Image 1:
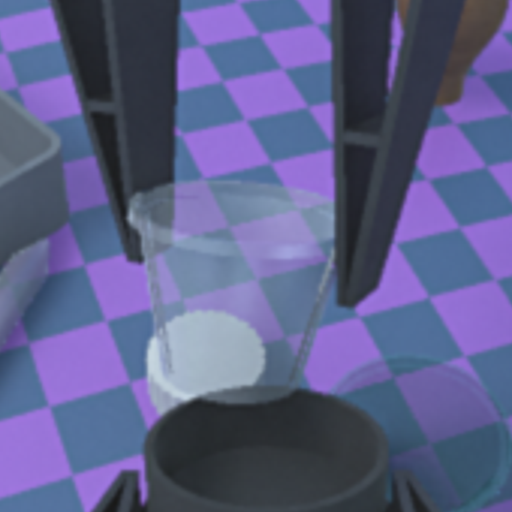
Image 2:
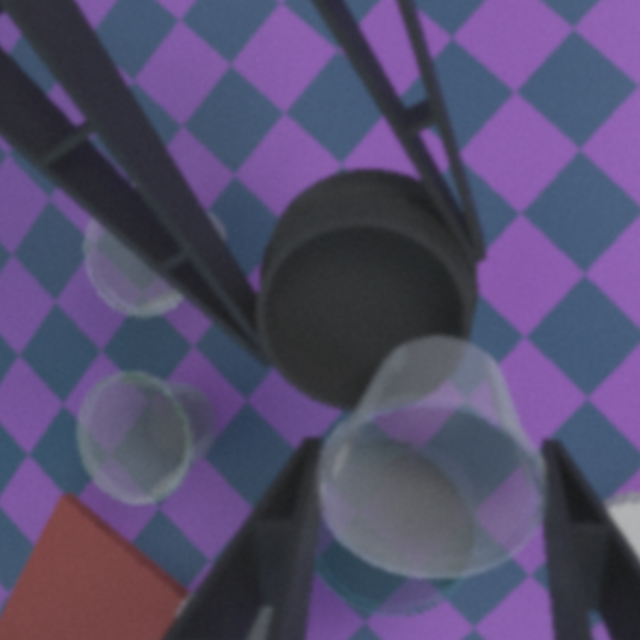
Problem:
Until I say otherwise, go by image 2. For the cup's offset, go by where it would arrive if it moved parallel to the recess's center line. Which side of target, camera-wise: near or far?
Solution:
Far.
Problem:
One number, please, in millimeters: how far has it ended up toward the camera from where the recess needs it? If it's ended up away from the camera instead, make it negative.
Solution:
-12 mm
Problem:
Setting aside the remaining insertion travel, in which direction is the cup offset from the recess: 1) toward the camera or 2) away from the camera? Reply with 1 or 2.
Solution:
2
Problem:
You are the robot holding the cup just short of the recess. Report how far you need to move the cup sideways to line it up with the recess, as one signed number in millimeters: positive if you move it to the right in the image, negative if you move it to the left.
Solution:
-14 mm
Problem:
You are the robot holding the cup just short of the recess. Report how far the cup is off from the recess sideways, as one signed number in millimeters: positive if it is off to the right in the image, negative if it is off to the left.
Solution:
+14 mm
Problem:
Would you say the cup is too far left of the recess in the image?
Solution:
No
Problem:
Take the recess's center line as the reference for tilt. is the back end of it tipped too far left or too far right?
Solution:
left
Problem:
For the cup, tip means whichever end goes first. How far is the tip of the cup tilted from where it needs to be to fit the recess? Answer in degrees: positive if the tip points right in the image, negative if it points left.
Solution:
+3°
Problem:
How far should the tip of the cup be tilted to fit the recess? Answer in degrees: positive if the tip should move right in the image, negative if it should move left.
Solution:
-3°
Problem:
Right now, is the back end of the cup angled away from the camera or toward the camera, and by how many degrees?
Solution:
Away from the camera, 5 degrees
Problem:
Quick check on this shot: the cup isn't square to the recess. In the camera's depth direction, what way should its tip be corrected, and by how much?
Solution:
Away from the camera, 5°
